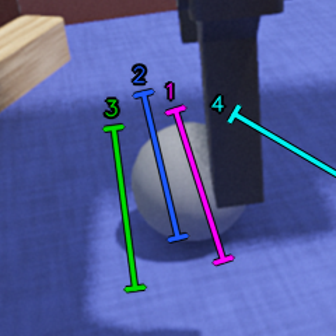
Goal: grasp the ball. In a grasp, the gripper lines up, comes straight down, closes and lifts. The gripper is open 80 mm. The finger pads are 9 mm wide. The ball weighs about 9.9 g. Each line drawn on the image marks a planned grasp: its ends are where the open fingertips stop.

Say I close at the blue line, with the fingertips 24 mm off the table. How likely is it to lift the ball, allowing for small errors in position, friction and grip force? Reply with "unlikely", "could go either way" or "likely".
unlikely
